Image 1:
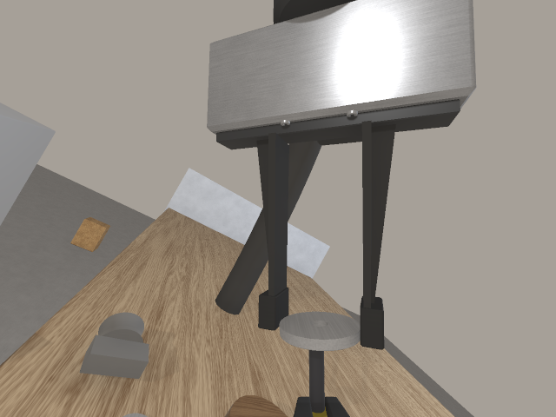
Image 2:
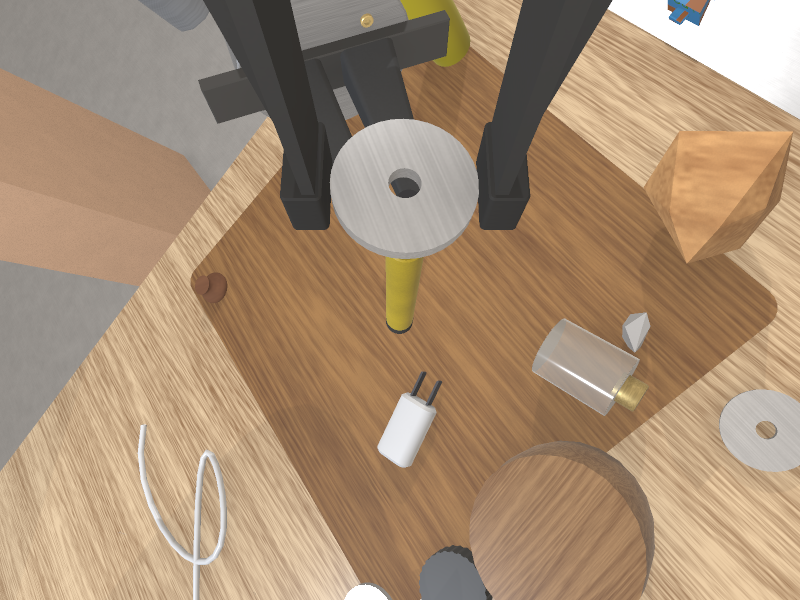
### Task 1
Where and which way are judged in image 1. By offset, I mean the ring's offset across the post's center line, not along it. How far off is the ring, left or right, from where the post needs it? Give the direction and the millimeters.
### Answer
2 mm right
